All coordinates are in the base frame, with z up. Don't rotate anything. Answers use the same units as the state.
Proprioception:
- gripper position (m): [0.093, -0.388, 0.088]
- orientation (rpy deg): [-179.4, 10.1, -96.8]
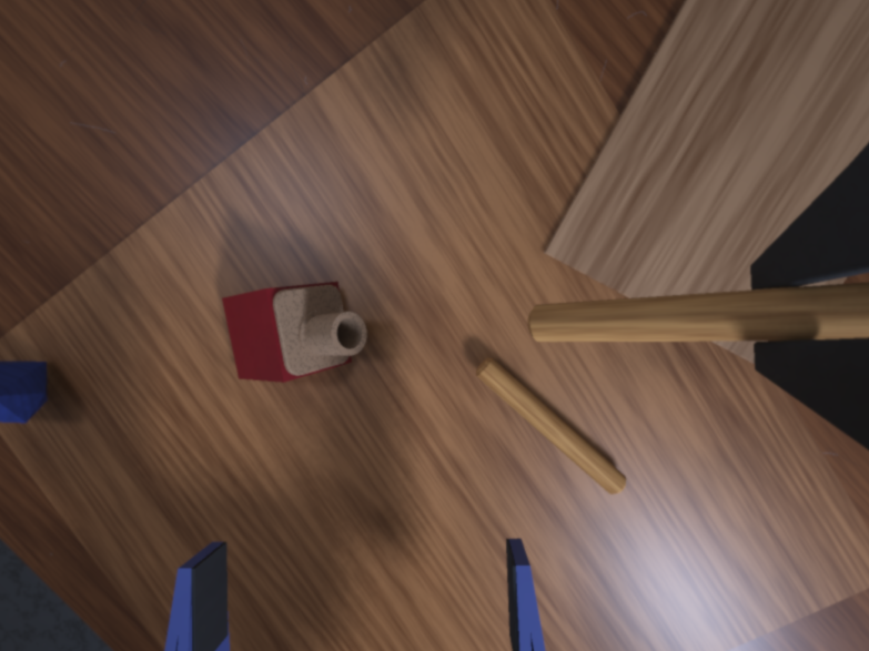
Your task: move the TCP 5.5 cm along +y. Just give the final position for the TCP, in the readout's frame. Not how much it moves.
[0.093, -0.333, 0.088]
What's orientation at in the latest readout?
[-179.4, 10.1, -96.8]
